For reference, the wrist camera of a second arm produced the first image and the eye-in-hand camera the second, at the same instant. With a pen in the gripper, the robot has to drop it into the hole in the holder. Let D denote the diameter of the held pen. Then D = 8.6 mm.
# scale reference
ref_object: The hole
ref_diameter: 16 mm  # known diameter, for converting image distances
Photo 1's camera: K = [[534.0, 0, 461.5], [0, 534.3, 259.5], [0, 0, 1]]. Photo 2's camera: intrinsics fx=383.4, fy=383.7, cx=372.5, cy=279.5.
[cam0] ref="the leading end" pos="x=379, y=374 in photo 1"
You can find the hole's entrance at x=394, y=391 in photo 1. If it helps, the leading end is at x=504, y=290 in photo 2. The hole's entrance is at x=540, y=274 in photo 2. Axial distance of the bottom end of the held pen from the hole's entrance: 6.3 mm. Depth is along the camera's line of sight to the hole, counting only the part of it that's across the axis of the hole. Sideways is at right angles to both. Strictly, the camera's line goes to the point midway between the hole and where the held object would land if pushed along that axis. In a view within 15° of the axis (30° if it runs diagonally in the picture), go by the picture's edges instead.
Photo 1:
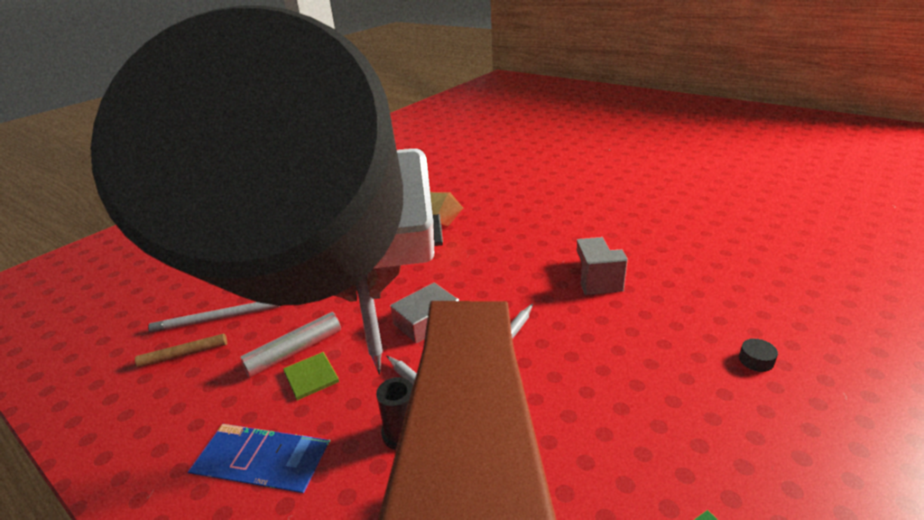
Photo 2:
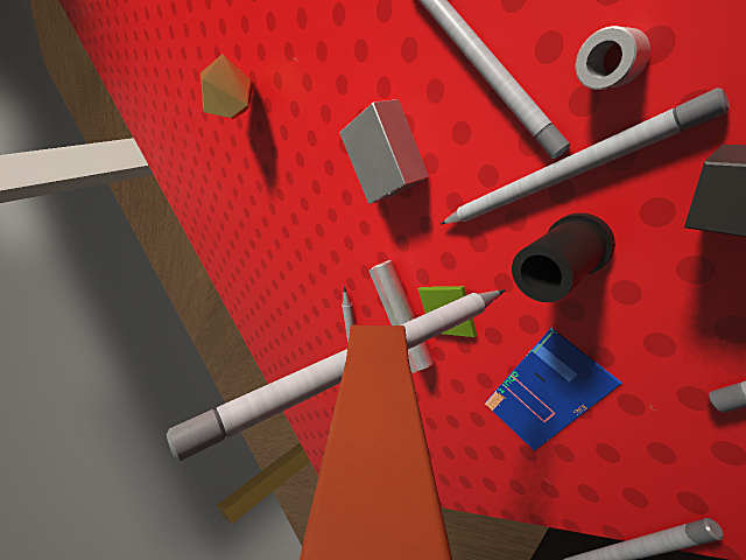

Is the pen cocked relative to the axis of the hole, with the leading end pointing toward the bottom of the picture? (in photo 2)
Yes
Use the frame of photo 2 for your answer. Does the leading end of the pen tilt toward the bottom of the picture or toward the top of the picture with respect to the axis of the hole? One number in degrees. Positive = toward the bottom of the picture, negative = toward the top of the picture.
8
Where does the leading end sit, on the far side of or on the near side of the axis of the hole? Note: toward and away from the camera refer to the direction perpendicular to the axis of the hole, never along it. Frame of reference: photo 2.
Far side
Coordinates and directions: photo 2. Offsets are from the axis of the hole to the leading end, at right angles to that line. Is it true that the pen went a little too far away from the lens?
Yes
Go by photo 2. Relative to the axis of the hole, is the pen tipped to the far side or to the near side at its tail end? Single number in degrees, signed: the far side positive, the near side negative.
6
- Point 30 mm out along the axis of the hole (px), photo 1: x=388, y=355
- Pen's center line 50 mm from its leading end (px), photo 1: x=366, y=304
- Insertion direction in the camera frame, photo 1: [0.06, 0.84, 0.55]
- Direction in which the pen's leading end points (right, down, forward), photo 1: [0.09, 0.92, 0.39]
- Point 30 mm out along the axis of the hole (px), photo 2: x=500, y=305
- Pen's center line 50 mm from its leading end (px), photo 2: x=407, y=335
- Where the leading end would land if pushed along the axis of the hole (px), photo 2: x=512, y=284
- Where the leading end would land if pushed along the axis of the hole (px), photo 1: x=380, y=381
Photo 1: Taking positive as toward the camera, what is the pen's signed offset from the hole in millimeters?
-11 mm
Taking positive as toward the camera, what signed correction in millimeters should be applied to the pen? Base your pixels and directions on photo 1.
+11 mm
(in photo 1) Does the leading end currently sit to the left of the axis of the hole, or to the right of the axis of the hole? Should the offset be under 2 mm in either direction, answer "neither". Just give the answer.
Left
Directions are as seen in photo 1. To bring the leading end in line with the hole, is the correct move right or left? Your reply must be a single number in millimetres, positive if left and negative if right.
-7
